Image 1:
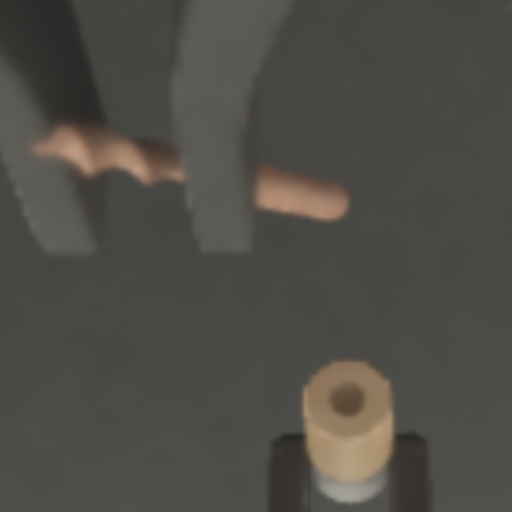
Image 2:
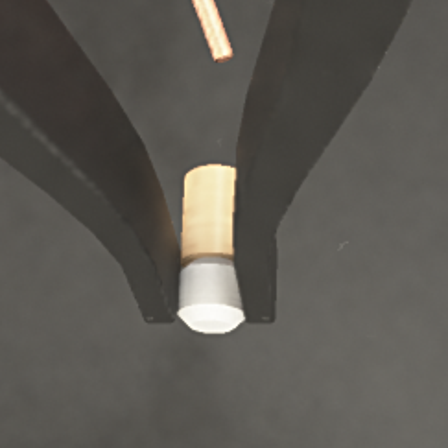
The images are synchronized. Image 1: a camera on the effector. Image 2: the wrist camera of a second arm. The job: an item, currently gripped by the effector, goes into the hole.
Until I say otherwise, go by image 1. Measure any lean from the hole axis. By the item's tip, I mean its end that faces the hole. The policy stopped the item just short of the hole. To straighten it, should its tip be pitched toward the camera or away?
Its tip should be pitched toward the camera.
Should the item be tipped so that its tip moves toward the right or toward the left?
Its tip should move toward the left.
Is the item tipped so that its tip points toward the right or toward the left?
Its tip points toward the right.
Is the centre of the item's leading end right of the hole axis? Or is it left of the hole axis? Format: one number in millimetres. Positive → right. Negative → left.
-1
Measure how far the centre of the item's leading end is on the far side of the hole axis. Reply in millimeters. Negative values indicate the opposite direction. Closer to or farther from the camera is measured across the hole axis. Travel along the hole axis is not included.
10
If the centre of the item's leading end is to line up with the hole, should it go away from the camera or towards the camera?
towards
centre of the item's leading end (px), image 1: [332, 201]
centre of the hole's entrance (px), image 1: [347, 399]
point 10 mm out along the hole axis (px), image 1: [346, 365]
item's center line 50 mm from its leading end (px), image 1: [75, 145]
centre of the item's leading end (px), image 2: [224, 59]
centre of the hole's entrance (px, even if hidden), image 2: [217, 179]
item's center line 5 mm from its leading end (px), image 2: [214, 32]
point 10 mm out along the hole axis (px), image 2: [220, 122]
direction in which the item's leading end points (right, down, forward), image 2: [0.34, 0.94, 0.11]
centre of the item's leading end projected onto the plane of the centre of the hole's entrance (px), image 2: [218, 206]
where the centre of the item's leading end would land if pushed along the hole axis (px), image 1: [338, 317]
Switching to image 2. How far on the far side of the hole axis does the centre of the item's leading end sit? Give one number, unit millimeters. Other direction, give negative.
10
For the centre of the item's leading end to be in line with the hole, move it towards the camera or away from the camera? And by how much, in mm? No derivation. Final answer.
towards, 10 mm
